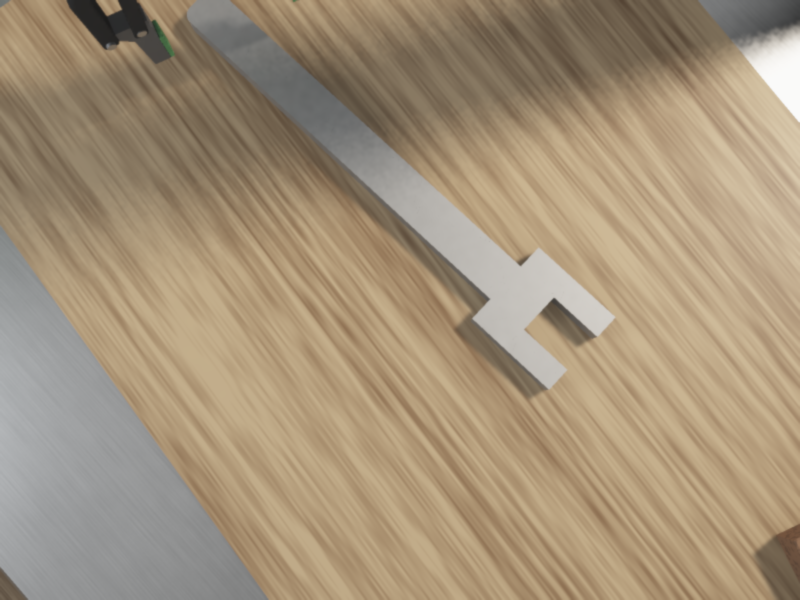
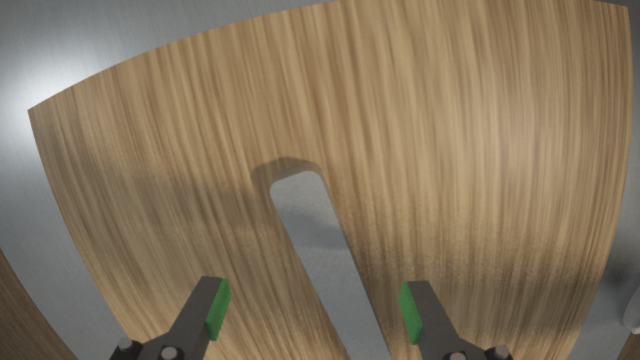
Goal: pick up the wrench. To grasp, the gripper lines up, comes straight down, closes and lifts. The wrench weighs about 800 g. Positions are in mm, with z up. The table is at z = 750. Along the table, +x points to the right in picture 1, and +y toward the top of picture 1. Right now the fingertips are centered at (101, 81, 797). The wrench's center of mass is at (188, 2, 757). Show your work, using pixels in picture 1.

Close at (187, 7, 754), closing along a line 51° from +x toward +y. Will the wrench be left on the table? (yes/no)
Open fingertips: (364, 229) and (440, 138)
Their height above the table: 4 mm
Way in: clear.
The fingers overlap it by 9 mm from their tips.
Width at the pads: 23 mm
Once gripped, the pads press on it head-on.
Weight: about 800 g
Center of mass: (403, 191), 4 mm horizontally from the middle of where it's gripped
The pads can hold that.
Answer: no
